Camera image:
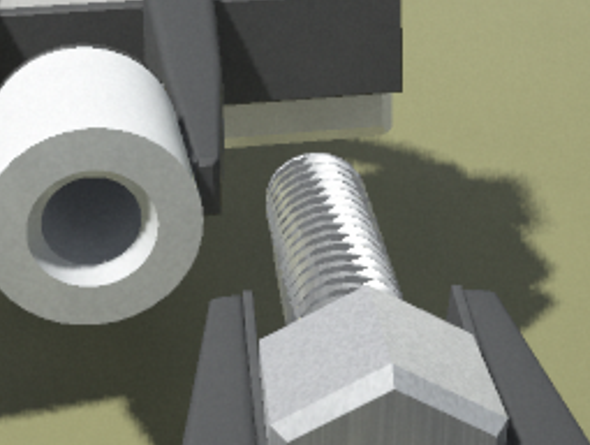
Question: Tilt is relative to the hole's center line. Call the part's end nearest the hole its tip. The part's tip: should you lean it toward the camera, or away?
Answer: toward
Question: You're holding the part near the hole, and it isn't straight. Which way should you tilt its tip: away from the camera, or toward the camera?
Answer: toward
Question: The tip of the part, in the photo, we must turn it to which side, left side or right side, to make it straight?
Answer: left
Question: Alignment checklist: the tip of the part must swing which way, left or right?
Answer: left
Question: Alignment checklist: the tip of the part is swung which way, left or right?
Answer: right
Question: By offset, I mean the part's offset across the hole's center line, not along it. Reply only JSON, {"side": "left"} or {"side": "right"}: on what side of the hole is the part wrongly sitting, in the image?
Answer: {"side": "right"}
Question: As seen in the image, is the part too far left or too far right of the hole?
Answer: Too far right
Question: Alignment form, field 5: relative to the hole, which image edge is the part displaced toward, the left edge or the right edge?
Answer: Right edge
